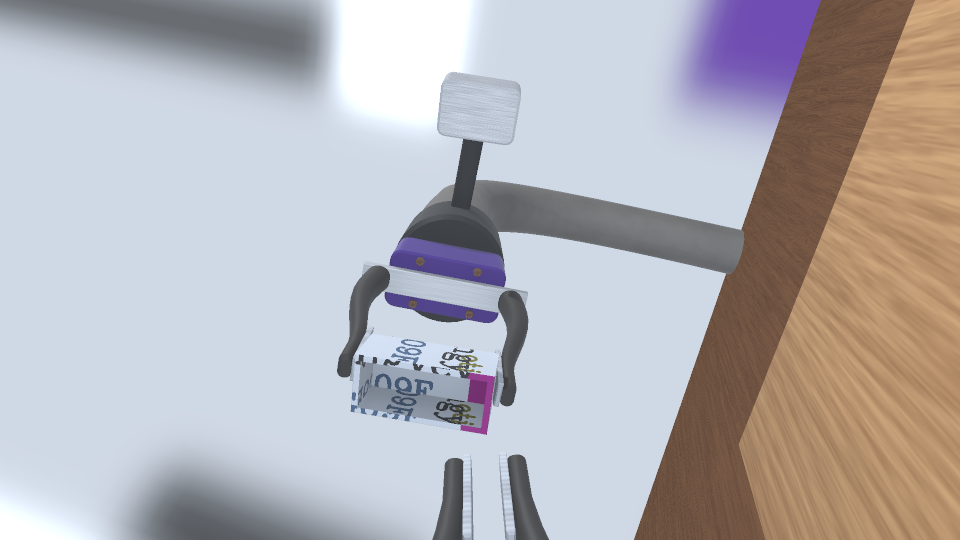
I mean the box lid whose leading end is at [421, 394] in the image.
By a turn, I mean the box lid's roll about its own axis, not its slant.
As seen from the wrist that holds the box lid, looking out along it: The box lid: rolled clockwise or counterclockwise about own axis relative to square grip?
Clockwise

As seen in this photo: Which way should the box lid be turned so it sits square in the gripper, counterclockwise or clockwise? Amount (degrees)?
Clockwise, 4 degrees

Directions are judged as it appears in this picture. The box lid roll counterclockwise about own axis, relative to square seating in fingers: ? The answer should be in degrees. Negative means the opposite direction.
4
